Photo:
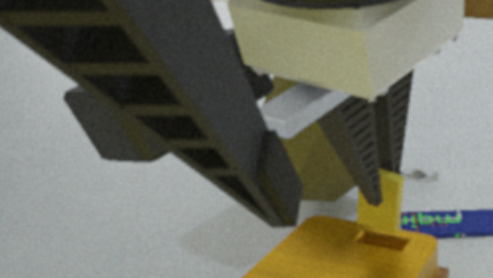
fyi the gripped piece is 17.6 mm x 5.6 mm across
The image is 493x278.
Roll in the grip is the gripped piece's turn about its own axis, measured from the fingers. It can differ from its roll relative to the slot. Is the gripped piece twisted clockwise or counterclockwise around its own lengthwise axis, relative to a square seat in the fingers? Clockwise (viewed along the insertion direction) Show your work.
Across its leading end, its midline runs from x=359, y=219 to x=396, y=231
Square in the fingers, that would run from x=360, y=218 to x=394, y=233
So it's rolled about 9° counterclockwise
So: counterclockwise
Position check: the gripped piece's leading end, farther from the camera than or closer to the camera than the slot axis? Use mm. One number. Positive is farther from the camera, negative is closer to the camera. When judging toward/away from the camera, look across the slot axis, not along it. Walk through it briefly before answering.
Leading end at x=377, y=225, slot at x=381, y=240
Gap along the axis ≈ 4.2 mm
Pushed straight in, it lands at x=378, y=233
Its miss has a component of 6.5 px farther from the camera
Scale that way ≈ 1.19 px/mm
Offset = 6.5 / 1.19 = 5.5 mm
So: 5.5
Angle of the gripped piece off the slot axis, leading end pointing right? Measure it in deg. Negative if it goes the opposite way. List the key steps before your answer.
Leading end at x=377, y=225
20 mm back along its center line: x=381, y=185
If it were straight, that would be at x=375, y=183
The difference has a component of 5.7 px right
At about 2.45 px/mm, that's 5.7 / 2.45 = 2.3 mm
Its top leans asin(2.3 / 20) = 7° that way, so its leading end points left
So: -7
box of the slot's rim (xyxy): [354, 230, 408, 250]
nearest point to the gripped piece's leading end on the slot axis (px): x=381, y=231
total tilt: 8°
